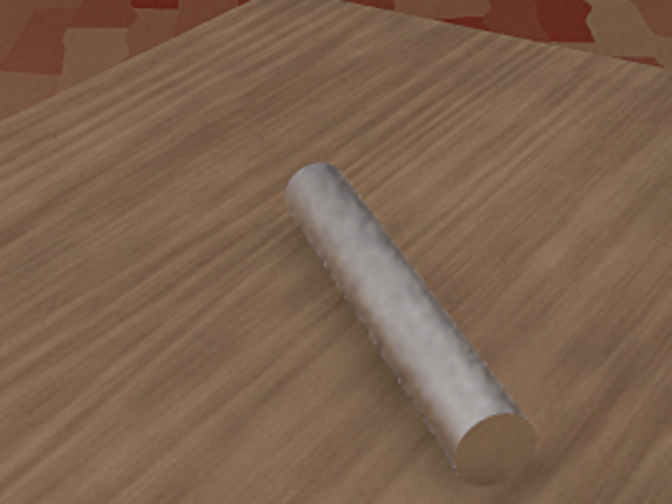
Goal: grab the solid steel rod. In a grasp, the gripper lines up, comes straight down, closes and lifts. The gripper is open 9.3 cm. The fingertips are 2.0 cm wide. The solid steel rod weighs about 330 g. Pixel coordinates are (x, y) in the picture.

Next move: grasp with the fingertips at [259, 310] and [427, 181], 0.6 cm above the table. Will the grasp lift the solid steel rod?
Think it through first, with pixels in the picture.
Way in: clear.
The fingers overlap it by 1.4 cm from their tips.
Width at the pads: 4.3 cm
Once gripped, the pads press on it head-on.
Weight: about 330 g
Center of mass: [392, 302], 4.1 cm horizontally from the middle of where it's gripped
The pads can hold that.
Answer: Yes.
